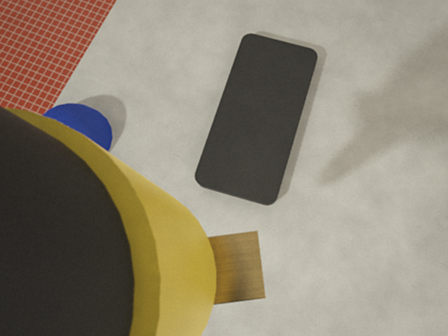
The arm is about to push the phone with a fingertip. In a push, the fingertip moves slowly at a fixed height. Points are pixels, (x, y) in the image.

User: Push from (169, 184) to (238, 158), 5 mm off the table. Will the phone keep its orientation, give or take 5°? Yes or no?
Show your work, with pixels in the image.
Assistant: In the image, it goes mostly right.
The center of mass is at (258, 115).
The push's line passes below the center of mass.
Pushing right, below the center of mass, turns it counterclockwise.
Answer: No
